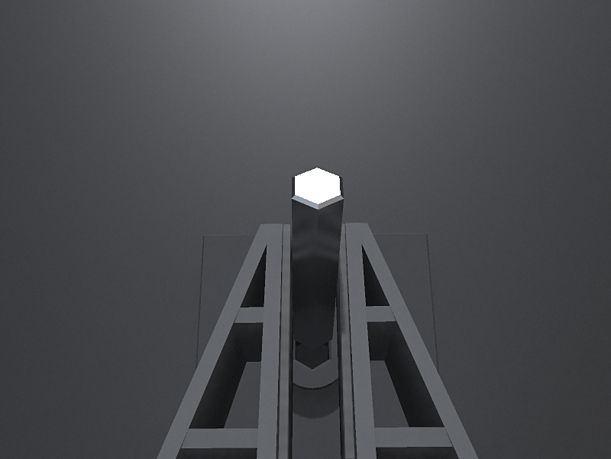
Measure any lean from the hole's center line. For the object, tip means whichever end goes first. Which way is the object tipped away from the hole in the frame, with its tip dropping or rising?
dropping
